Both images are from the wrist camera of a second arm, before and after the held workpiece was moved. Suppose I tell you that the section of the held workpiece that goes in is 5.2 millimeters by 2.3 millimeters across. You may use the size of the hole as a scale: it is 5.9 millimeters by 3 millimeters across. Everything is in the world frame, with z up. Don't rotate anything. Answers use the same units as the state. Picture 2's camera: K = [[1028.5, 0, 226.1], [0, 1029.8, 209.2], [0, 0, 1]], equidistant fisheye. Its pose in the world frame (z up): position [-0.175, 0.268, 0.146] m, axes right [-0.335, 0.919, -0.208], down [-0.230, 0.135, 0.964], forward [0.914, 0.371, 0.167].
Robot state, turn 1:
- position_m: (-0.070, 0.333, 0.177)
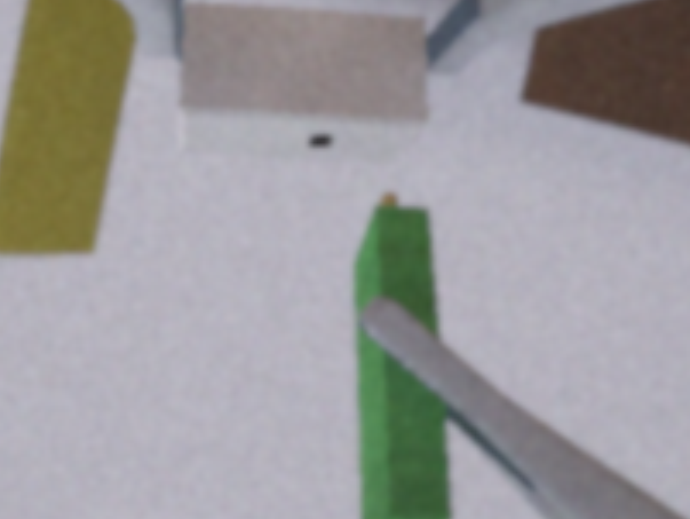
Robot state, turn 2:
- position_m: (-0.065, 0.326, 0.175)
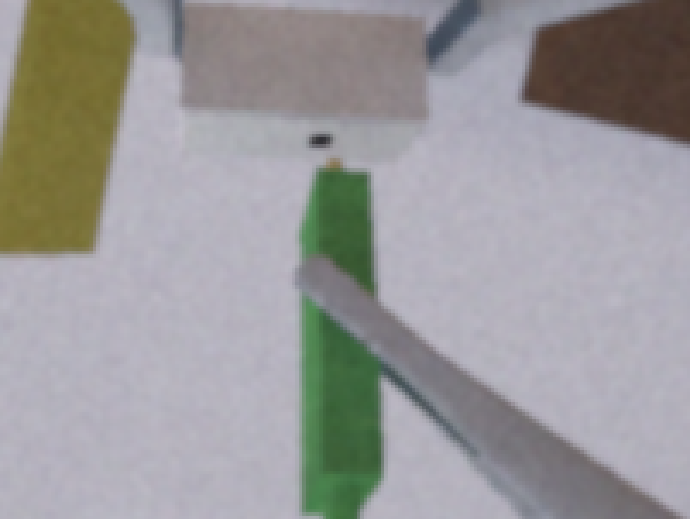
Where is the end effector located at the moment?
(-0.065, 0.326, 0.175)
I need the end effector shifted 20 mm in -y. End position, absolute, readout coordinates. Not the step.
(-0.065, 0.306, 0.175)
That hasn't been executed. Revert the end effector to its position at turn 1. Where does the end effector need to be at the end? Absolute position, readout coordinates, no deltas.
(-0.070, 0.333, 0.177)
